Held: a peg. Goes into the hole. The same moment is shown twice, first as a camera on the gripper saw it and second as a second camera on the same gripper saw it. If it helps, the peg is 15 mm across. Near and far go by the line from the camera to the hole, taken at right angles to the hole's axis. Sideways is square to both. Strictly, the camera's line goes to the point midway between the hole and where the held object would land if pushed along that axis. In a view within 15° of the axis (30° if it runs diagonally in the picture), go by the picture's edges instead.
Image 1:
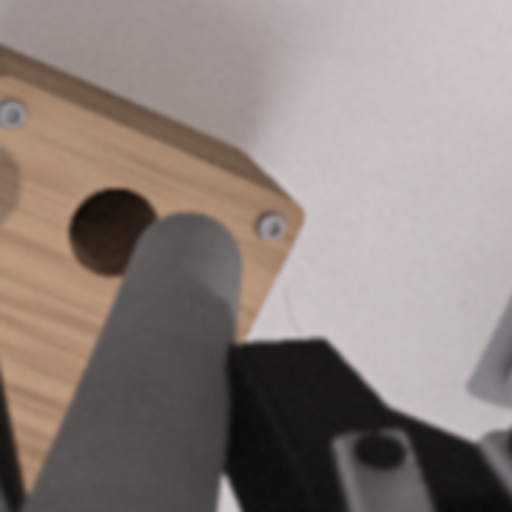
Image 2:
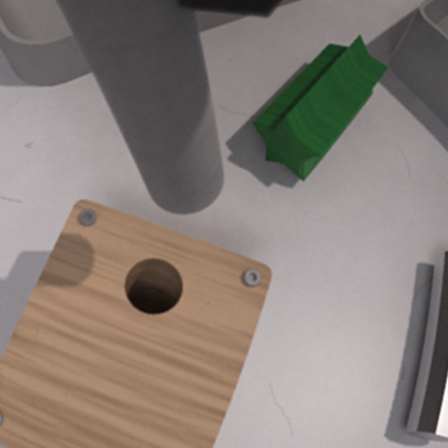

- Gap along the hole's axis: 42.6 mm
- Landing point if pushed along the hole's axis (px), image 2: (168, 257)
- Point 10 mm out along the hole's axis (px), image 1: (122, 249)
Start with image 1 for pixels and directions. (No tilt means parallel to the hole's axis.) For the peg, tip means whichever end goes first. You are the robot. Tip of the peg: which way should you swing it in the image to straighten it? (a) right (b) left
b
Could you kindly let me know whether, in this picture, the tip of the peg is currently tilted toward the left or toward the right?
The tip is tilted toward the right.
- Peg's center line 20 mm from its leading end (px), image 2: (168, 124)
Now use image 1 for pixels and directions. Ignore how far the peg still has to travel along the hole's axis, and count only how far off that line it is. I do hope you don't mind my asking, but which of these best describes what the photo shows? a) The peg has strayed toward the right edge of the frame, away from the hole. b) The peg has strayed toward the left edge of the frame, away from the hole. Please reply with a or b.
a
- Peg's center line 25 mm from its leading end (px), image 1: (174, 319)
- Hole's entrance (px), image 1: (114, 232)
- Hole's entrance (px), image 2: (153, 285)
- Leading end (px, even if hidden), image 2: (186, 183)
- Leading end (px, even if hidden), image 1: (188, 262)
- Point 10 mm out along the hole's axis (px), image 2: (156, 274)
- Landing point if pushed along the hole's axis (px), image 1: (142, 187)
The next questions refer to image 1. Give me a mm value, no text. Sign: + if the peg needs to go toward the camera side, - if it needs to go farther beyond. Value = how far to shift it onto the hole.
-4.7
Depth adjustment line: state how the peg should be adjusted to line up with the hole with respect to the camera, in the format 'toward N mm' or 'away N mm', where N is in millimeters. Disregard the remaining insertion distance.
away 4.7 mm
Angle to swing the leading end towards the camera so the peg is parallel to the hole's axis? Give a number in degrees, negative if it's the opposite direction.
8.4
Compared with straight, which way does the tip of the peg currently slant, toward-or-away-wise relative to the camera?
Away from the camera
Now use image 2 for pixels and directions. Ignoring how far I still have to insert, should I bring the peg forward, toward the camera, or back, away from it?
I should bring it forward.
